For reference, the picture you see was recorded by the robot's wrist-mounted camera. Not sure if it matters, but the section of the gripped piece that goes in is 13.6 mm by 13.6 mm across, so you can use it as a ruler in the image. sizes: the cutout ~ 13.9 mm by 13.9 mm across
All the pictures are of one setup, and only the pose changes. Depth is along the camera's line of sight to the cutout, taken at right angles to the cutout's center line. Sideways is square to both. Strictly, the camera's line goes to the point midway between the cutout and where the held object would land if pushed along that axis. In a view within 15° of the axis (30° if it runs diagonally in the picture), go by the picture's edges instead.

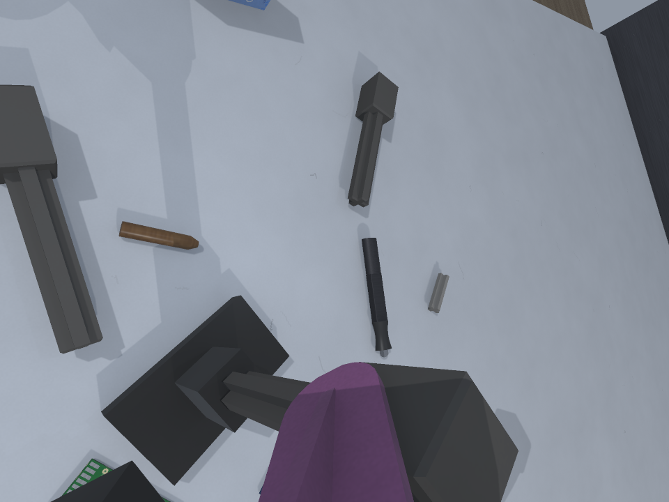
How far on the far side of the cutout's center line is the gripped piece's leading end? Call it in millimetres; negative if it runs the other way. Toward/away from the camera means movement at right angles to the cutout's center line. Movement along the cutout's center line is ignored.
+0.1

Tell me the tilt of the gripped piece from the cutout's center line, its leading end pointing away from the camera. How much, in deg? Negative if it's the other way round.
0

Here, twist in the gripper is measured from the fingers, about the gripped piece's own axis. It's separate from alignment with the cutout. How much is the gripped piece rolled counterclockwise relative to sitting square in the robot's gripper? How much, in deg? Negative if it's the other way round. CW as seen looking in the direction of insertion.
+6
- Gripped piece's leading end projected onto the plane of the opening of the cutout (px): [238, 389]
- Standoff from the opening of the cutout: 0.4 mm

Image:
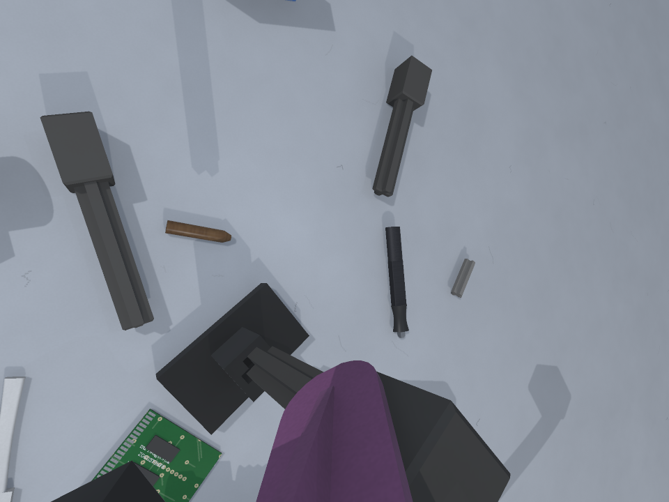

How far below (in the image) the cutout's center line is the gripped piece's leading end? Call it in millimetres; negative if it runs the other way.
-7.5

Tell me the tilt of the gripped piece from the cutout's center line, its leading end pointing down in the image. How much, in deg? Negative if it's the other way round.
0

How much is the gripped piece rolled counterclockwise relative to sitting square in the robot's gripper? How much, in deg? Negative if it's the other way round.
+10
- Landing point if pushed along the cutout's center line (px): [246, 352]
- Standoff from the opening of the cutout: 24.3 mm

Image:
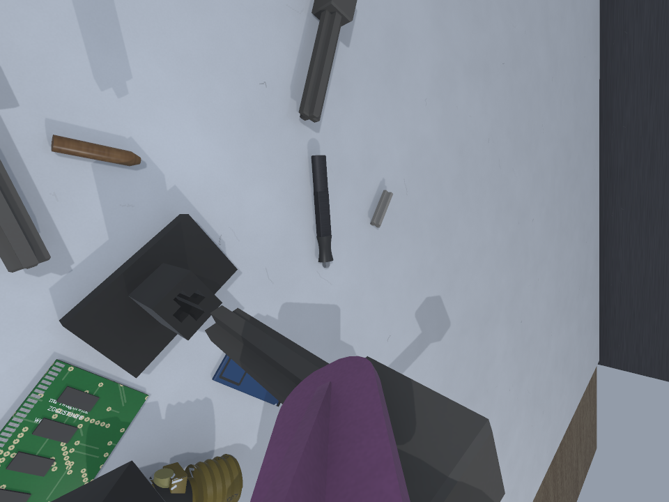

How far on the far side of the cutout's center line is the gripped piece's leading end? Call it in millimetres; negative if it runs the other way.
+1.8

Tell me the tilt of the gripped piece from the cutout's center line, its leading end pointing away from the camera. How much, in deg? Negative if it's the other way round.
+2

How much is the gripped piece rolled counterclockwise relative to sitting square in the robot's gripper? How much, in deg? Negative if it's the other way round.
-1
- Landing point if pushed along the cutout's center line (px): [192, 308]
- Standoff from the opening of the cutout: 27.6 mm

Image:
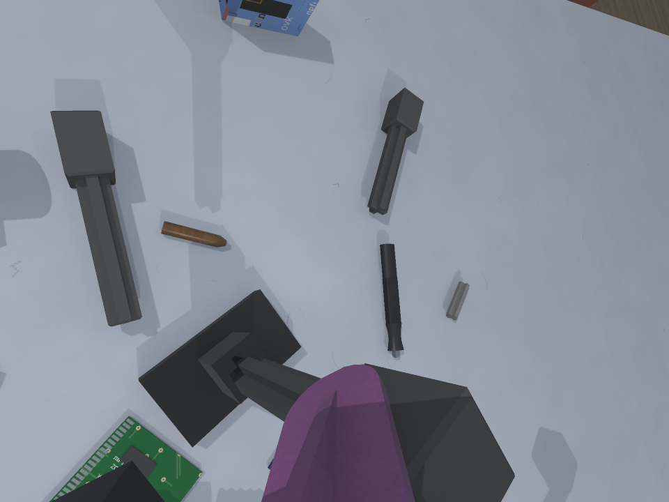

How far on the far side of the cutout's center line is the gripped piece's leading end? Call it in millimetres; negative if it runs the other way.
-2.5

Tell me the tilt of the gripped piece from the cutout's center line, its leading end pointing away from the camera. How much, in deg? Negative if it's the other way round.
-4

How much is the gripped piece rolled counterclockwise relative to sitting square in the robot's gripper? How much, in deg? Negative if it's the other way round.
0
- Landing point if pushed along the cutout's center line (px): [238, 370]
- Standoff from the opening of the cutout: 19.6 mm

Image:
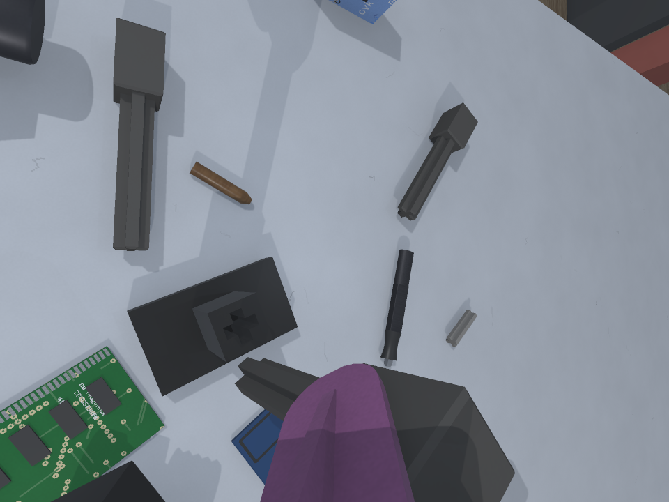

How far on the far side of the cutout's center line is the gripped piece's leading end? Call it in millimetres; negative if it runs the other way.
+9.7

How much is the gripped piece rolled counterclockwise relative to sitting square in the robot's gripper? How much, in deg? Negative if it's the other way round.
+2
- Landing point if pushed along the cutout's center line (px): [244, 369]
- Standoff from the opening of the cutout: 10.0 mm

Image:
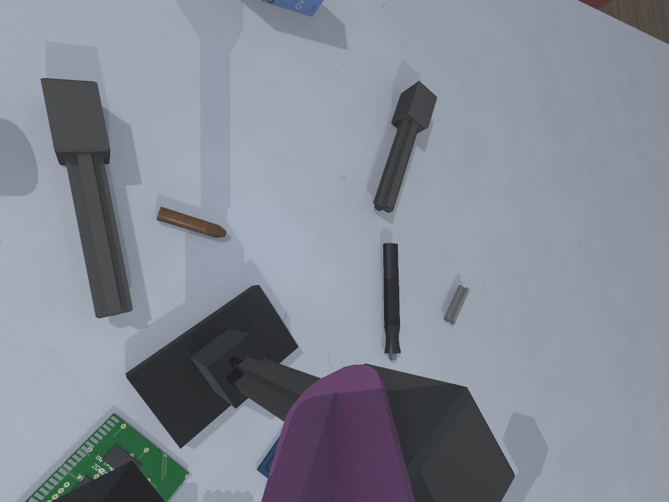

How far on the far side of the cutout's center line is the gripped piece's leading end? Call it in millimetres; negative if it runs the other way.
0.0

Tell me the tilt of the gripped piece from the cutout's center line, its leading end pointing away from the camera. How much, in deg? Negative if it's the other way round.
0

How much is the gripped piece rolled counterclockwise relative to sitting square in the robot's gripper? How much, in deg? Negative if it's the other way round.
0
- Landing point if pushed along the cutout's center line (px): [243, 370]
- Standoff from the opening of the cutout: 11.0 mm

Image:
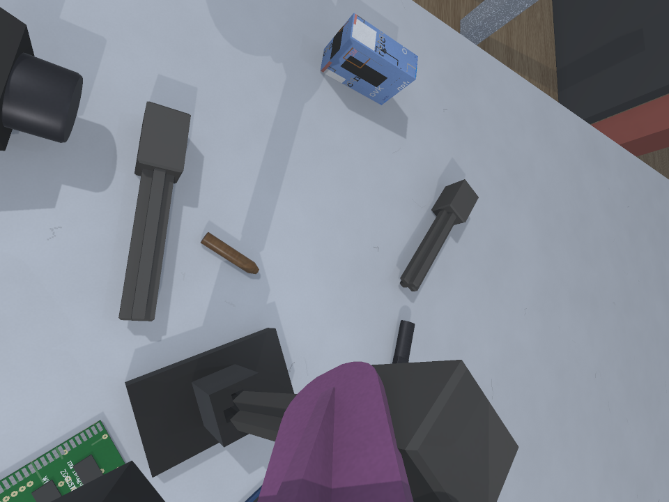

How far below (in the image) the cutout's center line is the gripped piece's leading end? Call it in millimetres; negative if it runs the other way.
-1.8

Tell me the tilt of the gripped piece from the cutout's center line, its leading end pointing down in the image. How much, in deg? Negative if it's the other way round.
+8

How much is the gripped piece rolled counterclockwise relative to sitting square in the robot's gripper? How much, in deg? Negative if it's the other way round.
0
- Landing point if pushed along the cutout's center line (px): [238, 404]
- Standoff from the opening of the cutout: 11.2 mm

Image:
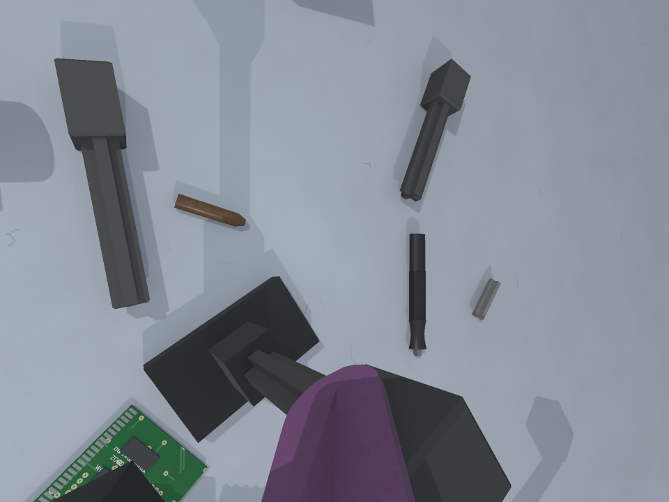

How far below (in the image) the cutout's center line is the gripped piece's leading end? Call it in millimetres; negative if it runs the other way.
0.0

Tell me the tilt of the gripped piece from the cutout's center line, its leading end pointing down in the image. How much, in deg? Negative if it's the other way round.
0

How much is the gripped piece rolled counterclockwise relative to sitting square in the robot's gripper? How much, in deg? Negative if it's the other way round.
0
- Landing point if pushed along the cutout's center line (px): [261, 367]
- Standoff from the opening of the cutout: 0.2 mm
